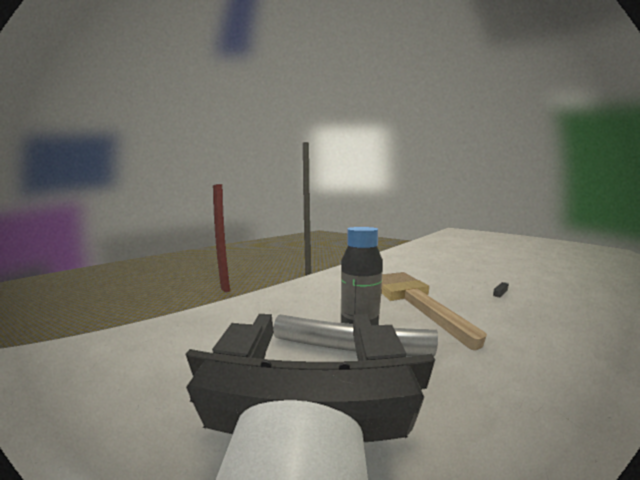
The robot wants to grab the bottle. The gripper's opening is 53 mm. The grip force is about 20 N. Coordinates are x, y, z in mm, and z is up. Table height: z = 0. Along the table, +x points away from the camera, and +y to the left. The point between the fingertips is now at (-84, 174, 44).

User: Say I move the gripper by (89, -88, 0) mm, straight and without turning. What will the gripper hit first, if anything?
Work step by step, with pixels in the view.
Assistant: Path of the gripper's tip: (312, 324) to (399, 277)
Height above the table: 44 mm to 44 mm
After 83 mm, a finger hits the bottle at (349, 296).
Answer: The bottle

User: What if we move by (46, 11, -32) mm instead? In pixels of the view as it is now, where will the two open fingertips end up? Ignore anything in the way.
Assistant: (273, 328) and (332, 329)

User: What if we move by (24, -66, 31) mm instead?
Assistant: (367, 267) and (434, 265)
